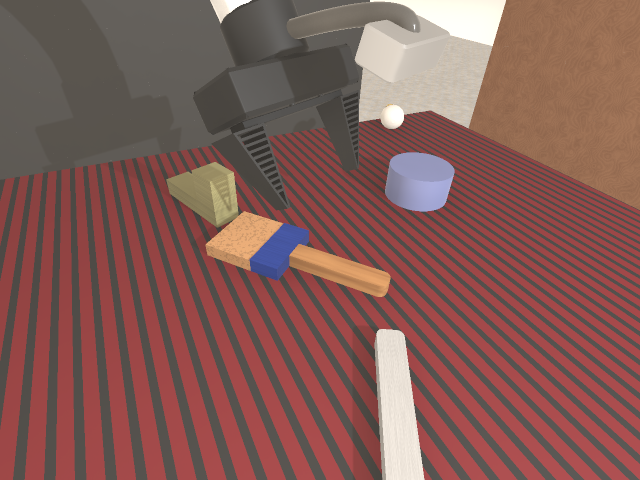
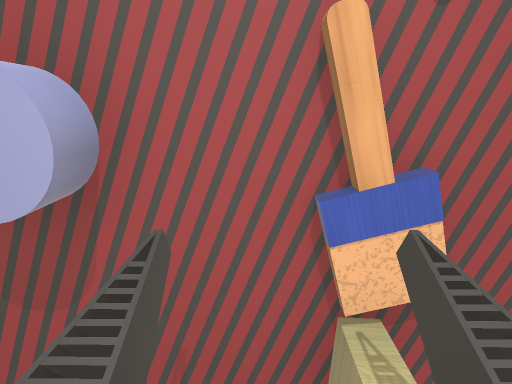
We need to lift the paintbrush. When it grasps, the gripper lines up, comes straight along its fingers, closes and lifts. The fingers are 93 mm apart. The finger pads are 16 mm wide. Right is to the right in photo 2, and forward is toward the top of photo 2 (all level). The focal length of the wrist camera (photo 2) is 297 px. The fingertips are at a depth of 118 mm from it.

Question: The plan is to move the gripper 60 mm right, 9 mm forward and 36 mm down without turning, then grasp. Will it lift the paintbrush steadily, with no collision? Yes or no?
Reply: Yes

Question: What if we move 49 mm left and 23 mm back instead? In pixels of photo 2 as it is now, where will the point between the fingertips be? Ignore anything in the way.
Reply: (166, 292)

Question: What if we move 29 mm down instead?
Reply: (279, 216)

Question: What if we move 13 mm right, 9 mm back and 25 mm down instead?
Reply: (306, 235)

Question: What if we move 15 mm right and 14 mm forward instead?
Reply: (324, 208)

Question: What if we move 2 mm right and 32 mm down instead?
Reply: (283, 213)

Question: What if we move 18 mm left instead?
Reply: (239, 241)

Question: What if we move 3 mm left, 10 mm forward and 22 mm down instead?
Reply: (274, 201)
